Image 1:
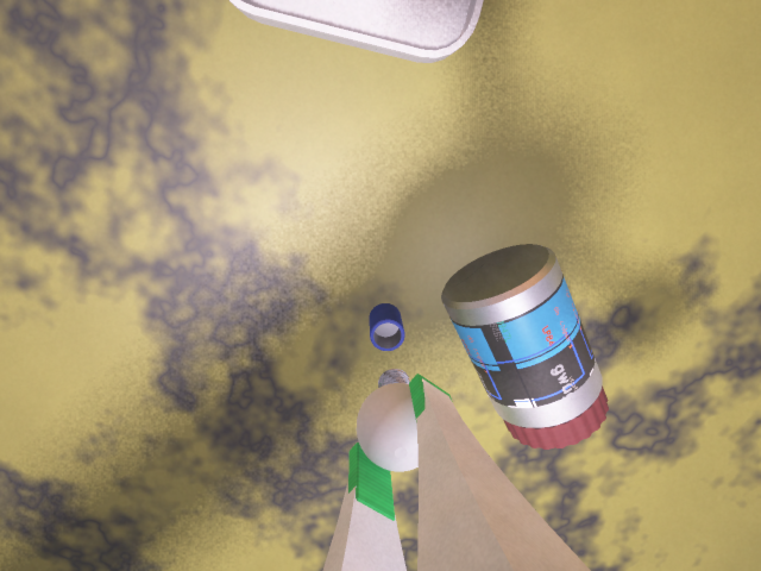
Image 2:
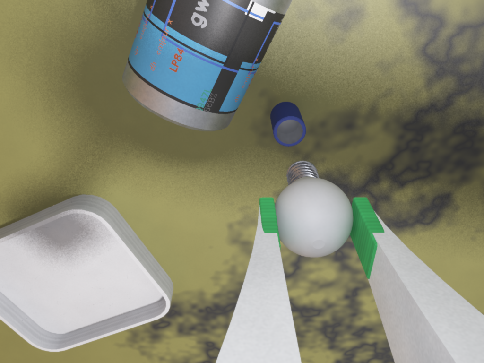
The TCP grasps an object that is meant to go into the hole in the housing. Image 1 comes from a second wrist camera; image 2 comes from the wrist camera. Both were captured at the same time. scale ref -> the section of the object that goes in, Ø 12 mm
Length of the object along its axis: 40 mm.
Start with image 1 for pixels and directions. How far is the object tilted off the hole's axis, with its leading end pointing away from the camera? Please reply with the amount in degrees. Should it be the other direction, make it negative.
2
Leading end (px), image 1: (394, 382)
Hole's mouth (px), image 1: (387, 335)
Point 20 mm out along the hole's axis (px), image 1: (390, 357)
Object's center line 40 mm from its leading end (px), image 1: (401, 452)
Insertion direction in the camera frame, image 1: [-0.04, -0.33, 0.94]
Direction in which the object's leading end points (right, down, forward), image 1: [-0.02, -0.29, 0.96]
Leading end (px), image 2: (301, 172)
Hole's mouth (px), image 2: (289, 131)
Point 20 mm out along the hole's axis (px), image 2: (295, 150)
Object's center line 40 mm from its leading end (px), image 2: (318, 243)
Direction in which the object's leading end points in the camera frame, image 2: [0.00, -0.55, 0.83]
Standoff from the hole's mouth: 39 mm
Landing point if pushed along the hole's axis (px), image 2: (289, 131)
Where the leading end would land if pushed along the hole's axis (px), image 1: (387, 336)
